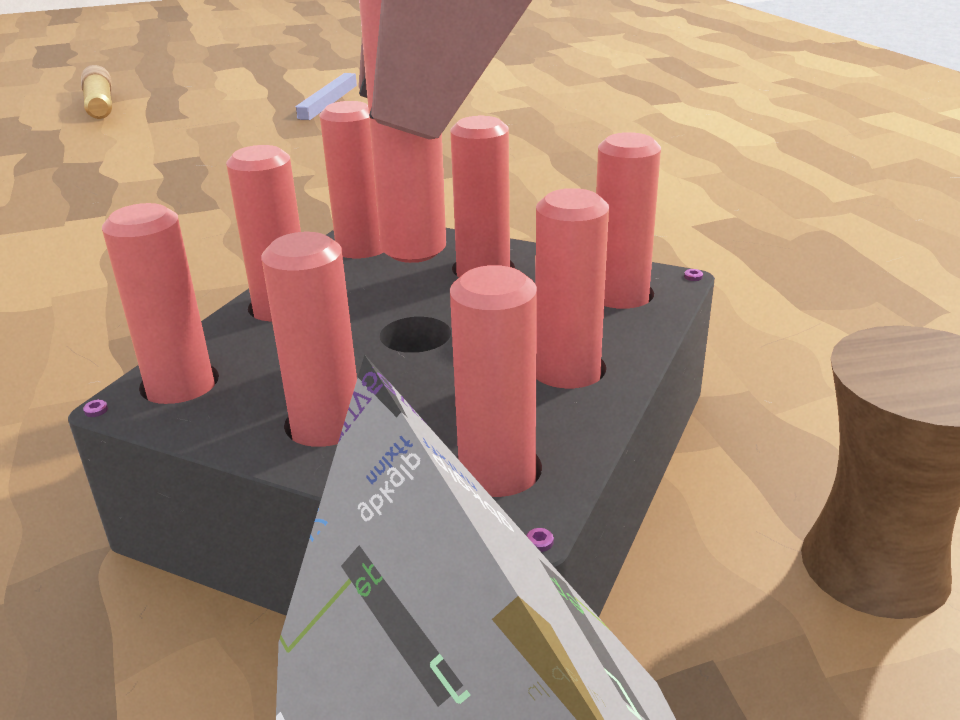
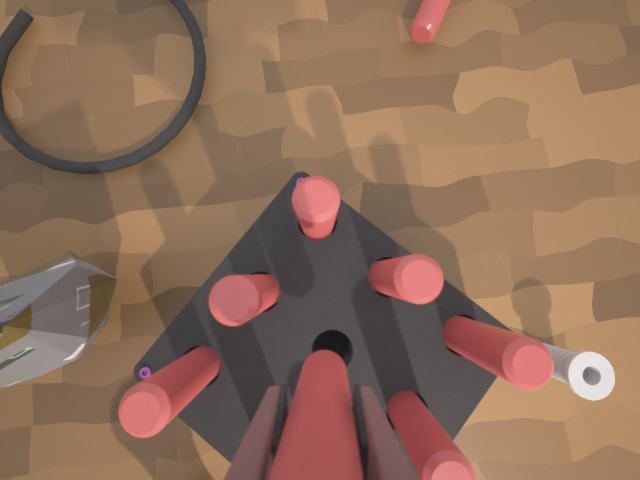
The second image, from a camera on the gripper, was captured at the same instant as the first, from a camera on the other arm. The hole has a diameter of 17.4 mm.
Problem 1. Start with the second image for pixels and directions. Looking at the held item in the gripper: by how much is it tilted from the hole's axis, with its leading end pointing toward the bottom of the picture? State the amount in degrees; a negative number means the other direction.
-0.2
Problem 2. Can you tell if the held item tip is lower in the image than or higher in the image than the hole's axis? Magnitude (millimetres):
lower, 0.5 mm
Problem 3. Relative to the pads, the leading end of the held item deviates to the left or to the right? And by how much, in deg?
right, 2.2°
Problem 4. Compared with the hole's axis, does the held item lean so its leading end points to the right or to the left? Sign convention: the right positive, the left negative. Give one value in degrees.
2.2
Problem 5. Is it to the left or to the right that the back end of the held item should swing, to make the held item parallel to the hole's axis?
right
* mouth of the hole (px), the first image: (415, 334)
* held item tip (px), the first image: (413, 251)
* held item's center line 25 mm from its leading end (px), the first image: (406, 144)
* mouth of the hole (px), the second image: (332, 350)
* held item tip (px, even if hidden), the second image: (324, 371)
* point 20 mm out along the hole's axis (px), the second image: (334, 366)
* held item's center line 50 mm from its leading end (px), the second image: (317, 469)
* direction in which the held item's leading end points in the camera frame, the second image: [0.04, 0.11, 0.99]
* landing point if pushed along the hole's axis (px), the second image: (323, 352)
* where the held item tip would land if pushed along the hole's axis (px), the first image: (420, 341)
